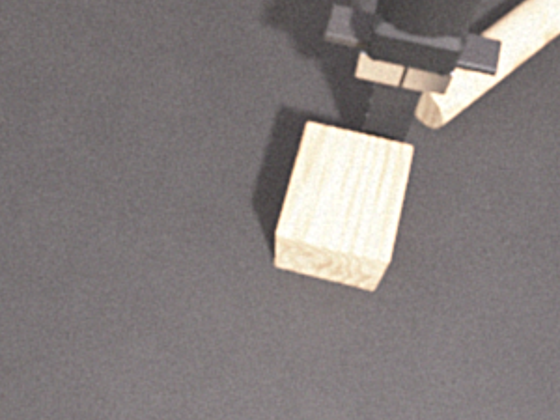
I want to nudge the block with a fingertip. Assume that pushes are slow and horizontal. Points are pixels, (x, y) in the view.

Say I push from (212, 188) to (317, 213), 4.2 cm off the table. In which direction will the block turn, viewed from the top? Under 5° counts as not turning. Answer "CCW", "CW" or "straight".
CCW

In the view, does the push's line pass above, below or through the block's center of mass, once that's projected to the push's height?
Below it

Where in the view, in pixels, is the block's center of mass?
(341, 208)

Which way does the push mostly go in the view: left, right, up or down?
right
